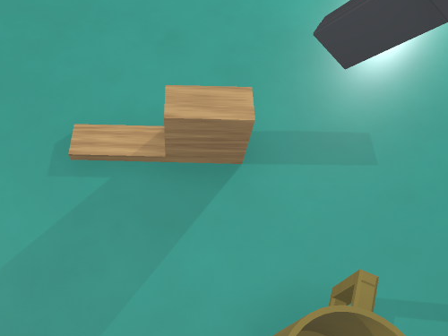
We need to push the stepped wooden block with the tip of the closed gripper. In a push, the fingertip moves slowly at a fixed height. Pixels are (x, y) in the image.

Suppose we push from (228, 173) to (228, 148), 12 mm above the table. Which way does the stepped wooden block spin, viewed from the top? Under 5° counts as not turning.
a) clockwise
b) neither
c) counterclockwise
c
